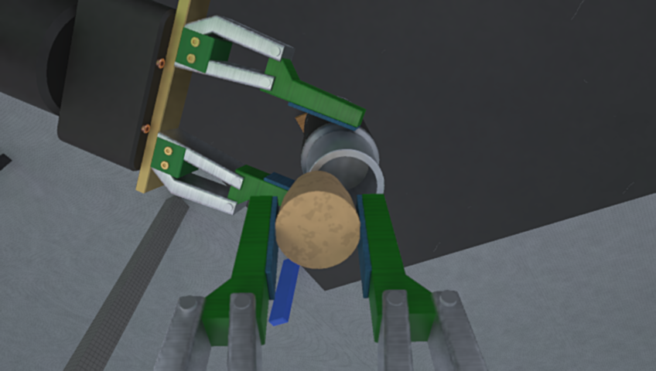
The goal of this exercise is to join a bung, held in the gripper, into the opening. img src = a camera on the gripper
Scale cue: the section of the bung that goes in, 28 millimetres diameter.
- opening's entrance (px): (345, 187)
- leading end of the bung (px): (317, 196)
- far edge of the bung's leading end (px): (320, 221)
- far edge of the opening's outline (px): (347, 216)
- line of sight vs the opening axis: 21°
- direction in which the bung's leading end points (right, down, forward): [-0.02, -0.35, 0.94]
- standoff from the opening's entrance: 10.1 mm
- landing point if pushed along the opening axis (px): (317, 187)
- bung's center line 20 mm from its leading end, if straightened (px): (317, 216)

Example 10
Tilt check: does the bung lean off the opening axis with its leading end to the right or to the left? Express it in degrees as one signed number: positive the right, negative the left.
0
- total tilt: 0°
